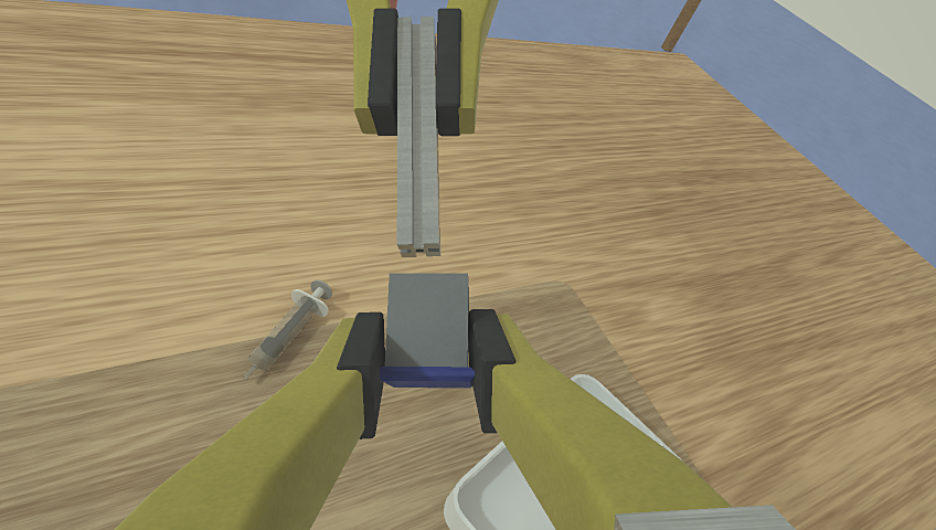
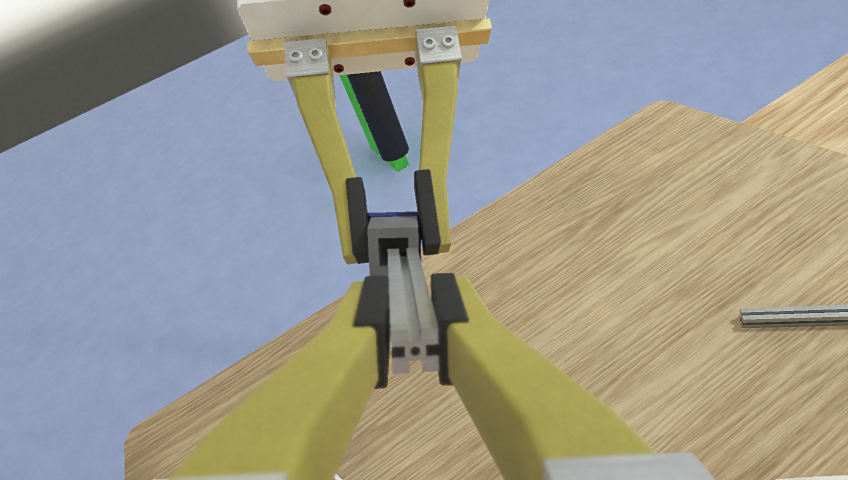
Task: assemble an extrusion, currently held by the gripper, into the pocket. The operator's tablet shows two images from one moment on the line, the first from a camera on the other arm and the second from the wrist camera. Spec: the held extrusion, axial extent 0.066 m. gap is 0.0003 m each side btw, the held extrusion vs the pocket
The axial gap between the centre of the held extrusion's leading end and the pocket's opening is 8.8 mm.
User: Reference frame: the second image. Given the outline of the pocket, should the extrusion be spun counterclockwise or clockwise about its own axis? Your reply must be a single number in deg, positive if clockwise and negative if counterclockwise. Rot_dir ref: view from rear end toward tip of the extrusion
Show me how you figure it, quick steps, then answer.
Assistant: Across its tip, its midline runs from (388, 263) to (417, 262)
Matched to the pocket, that would run from (388, 263) to (417, 262)
So it's rolled about 0°
So: 0
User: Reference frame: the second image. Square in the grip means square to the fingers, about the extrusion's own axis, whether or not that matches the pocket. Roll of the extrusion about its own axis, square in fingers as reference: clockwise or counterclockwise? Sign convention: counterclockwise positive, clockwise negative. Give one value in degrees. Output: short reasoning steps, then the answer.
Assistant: Across its tip, its midline runs from (388, 263) to (417, 262)
Square in the fingers, that would run from (388, 263) to (417, 262)
So it's rolled about 0°
So: 0
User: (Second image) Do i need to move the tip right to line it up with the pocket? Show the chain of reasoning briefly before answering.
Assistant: Tip at (403, 262), pocket at (393, 252)
Gap along the axis ≈ 8.8 mm
Pushed straight in, it lands at (403, 255)
Its miss has a component of 9.6 px right
Scale that way ≈ 2.81 px/mm
Offset = 9.6 / 2.81 = 3.4 mm
So: no
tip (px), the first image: (419, 250)
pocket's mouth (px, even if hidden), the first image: (431, 283)
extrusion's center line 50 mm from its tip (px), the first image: (417, 78)
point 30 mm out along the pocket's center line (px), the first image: (434, 170)
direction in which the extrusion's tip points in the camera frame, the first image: [0.04, 0.95, -0.29]
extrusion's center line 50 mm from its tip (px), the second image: (411, 320)
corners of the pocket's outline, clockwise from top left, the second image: (378, 238), (408, 237), (409, 266), (379, 267)
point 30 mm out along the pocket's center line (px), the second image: (391, 278)
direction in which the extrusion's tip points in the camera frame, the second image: [-0.08, -0.24, 0.97]
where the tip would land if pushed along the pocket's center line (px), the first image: (418, 284)
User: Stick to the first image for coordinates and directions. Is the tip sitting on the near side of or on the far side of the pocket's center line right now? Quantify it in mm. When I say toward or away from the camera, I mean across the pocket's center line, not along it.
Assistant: far side, 1.7 mm
